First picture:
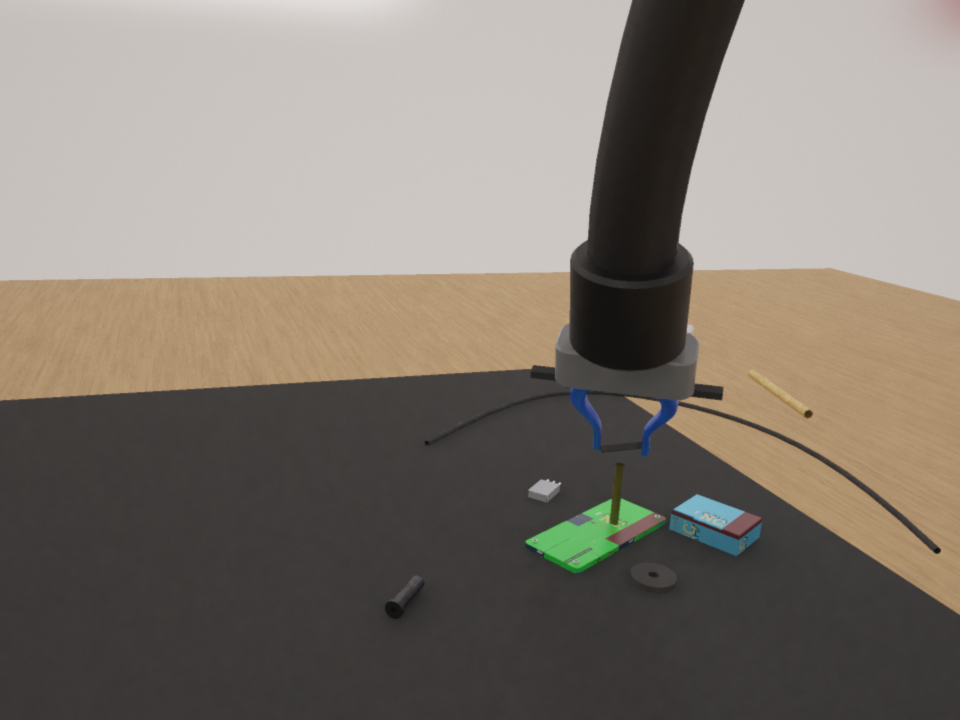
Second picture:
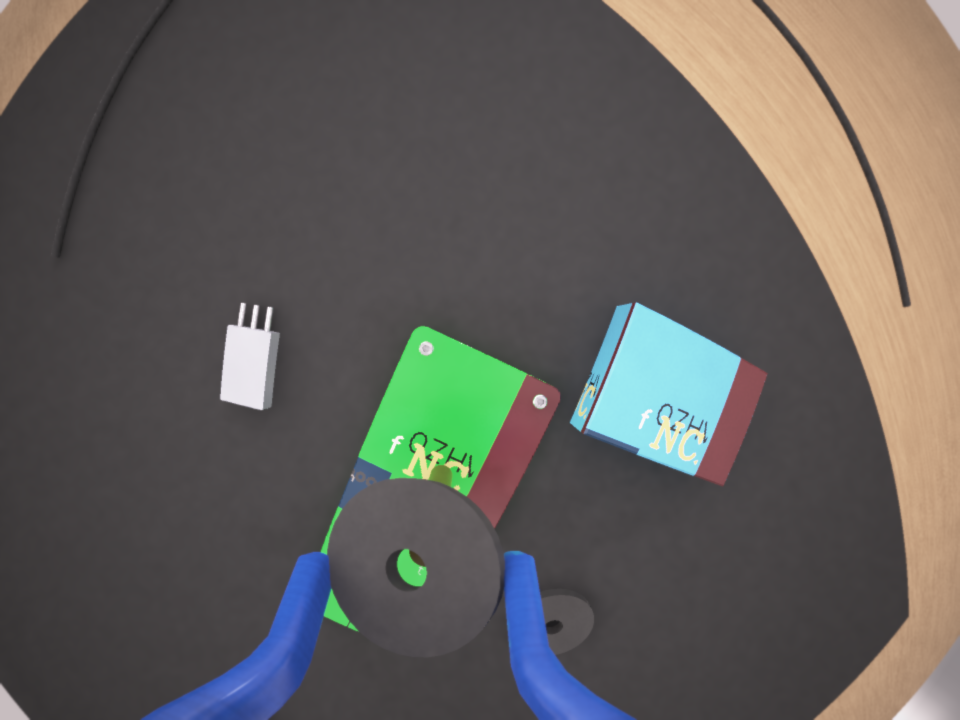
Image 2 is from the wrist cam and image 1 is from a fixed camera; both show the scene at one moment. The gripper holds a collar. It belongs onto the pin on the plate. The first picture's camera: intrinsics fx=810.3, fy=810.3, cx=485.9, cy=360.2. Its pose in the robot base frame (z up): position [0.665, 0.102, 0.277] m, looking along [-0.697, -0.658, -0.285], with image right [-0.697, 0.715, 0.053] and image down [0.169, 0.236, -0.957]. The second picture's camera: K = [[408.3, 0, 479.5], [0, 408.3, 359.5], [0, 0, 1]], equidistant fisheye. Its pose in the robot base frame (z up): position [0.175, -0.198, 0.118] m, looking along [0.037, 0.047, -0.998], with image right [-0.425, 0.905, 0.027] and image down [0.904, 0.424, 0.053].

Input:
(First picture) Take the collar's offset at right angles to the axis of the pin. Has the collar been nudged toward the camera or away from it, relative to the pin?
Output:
Away from it
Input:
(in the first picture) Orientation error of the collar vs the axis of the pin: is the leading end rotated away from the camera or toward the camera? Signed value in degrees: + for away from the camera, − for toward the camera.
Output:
-23
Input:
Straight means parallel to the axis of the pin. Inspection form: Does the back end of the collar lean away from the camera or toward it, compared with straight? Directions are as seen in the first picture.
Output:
The back end leans 23° away from the camera.
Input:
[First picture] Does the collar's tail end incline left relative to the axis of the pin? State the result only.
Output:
Yes
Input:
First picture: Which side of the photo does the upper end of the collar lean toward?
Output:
The left.
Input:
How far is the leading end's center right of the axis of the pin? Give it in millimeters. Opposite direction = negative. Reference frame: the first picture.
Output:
-0.2
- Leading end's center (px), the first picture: (621, 450)
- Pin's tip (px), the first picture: (620, 464)
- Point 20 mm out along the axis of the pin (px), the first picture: (623, 438)
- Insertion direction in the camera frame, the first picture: [-0.05, 0.96, 0.29]
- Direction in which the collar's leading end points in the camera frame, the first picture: [0.09, 0.98, -0.15]
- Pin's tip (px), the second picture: (426, 553)
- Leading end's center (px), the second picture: (416, 566)
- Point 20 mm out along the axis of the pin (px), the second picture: (413, 618)
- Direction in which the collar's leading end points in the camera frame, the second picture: [0.25, 0.30, 0.92]
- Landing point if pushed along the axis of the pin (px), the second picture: (422, 539)
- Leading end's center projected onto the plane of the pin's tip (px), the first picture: (620, 462)
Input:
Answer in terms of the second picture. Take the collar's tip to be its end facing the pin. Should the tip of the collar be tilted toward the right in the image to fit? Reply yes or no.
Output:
no
